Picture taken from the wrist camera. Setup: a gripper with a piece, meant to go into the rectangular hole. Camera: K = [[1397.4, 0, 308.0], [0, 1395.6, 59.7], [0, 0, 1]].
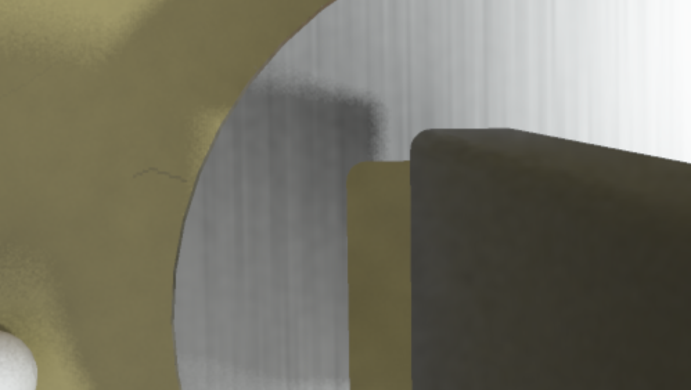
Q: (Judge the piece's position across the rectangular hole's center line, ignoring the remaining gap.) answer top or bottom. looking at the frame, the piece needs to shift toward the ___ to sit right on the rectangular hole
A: bottom

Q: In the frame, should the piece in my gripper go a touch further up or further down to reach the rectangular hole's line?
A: down

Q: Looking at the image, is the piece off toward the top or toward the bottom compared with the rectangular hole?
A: It's off toward the top of the image.

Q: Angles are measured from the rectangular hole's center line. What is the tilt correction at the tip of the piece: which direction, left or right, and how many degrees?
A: Right, 3°

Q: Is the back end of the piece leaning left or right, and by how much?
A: Right, 3°

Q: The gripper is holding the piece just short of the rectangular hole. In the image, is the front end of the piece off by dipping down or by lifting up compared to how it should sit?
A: down

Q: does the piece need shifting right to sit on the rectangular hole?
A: no
